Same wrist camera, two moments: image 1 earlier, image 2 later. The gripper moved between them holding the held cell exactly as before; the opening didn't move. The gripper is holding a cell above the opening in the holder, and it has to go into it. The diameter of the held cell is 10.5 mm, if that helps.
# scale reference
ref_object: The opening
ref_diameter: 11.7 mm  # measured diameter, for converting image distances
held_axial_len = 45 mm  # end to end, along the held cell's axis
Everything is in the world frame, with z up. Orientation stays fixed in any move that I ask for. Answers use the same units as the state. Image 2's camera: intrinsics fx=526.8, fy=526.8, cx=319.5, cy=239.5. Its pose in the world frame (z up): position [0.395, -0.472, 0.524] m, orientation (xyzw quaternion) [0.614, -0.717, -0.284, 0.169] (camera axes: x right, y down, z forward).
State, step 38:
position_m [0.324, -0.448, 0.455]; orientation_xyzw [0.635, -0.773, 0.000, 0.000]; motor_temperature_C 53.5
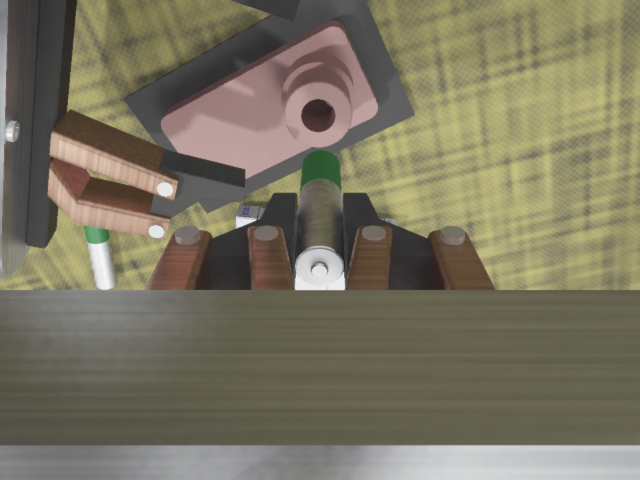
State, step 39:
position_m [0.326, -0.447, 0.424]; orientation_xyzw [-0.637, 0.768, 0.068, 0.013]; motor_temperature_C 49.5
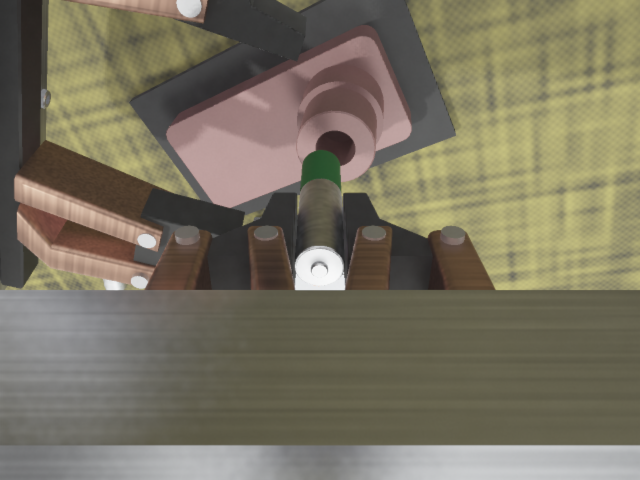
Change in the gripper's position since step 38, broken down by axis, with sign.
[0.002, 0.001, -0.031]
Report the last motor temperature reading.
49.5 C
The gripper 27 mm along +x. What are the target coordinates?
[0.353, -0.447, 0.424]
